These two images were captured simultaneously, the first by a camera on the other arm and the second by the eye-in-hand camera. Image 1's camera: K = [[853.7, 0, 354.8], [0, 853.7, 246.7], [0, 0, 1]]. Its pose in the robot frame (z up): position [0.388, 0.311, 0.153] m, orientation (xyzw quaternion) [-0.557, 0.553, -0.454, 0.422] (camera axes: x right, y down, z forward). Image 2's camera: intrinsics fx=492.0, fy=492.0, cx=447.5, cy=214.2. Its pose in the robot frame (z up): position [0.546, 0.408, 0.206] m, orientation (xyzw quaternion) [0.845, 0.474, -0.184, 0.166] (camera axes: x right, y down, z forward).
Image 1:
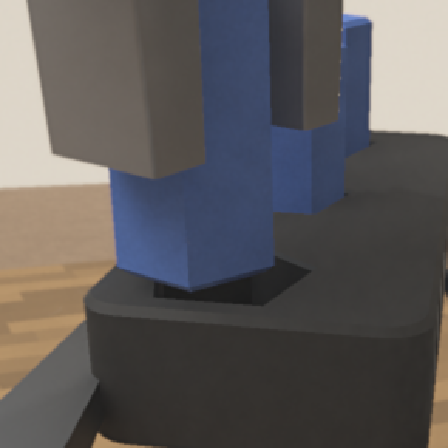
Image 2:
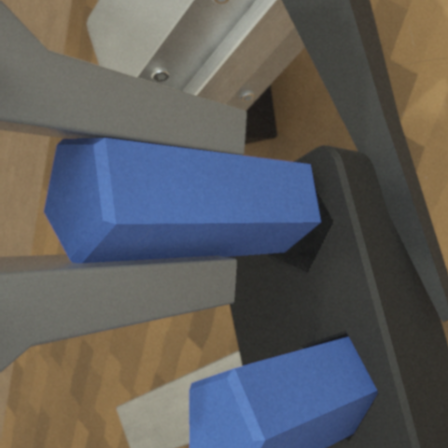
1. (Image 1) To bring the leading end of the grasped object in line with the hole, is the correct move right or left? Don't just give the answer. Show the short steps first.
Tip at (199, 264), hole at (229, 271)
Gap along the axis ≈ 2.4 mm
Pushed straight in, it lands at (200, 280)
Its miss has a component of 29.1 px left
Scale that way ≈ 6.88 px/mm
Offset = 29.1 / 6.88 = 4.2 mm
=> right

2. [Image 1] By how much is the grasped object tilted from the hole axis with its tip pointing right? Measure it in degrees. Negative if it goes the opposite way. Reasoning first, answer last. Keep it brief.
Tip at (199, 264)
10 mm back along its center line: (195, 198)
If it were straight, that would be at (196, 199)
The difference has a component of 0.5 px left
At about 7.25 px/mm, that's 0.5 / 7.25 = 0.1 mm
Its tail end leans asin(0.1 / 10) = 1° that way, so its tip points right
=> 1

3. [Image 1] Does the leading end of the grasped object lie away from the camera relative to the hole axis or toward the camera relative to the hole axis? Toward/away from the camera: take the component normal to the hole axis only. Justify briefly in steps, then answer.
Image 1: tip at (199, 264), hole at (229, 271)
Image 2: tip at (291, 203), hole at (293, 223)
Let g be the gap along the axis, d the offset away from image 1's camera, and s the offset to the right in image 1
s ≈ -4.2 mm
In image 1 it looks 1.2 mm out along the axis: 0.92 g + 0.39 d + 0.01 s = 1.2
In image 2 it looks -4.7 mm across the axis (down is positive): 0.79 d + 0.62 s = -4.7
Solving: g = 2.5 mm, d = -2.7 mm
=> toward

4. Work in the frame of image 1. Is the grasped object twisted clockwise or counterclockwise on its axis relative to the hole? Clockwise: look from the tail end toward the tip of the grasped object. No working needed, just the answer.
clockwise
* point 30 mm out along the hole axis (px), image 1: (221, 69)
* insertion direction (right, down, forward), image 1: [-0.02, 0.93, 0.36]
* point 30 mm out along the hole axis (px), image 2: (170, 222)
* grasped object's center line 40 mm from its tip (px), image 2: (104, 197)
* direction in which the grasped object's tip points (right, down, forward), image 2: [0.50, 0.01, 0.87]
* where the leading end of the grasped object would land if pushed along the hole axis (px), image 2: (299, 204)
